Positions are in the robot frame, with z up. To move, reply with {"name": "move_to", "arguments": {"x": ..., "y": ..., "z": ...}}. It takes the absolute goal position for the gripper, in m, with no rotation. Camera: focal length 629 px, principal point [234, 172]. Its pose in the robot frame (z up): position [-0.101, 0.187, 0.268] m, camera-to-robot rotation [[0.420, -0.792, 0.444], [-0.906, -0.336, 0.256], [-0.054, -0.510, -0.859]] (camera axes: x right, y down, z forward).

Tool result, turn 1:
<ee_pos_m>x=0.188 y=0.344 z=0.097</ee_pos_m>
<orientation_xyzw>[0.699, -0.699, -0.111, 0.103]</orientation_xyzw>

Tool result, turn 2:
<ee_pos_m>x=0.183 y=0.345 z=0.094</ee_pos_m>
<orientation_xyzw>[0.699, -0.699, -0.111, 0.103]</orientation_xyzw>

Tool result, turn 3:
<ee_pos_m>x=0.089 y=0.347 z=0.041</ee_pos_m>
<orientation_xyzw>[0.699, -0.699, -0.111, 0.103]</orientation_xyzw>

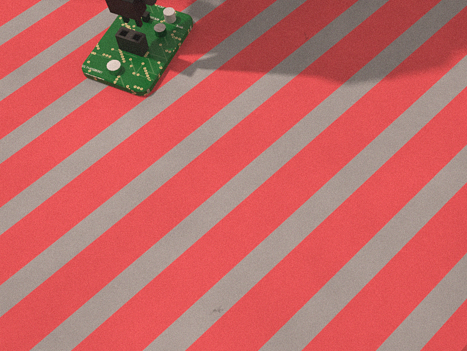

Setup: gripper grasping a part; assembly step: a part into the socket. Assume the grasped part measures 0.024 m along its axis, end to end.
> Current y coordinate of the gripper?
0.347 m
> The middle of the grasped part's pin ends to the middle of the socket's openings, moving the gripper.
{"name": "move_to", "arguments": {"x": 0.088, "y": 0.351, "z": 0.032}}
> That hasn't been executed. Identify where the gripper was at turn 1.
x=0.188 y=0.344 z=0.097
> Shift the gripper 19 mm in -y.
{"name": "move_to", "arguments": {"x": 0.089, "y": 0.328, "z": 0.041}}
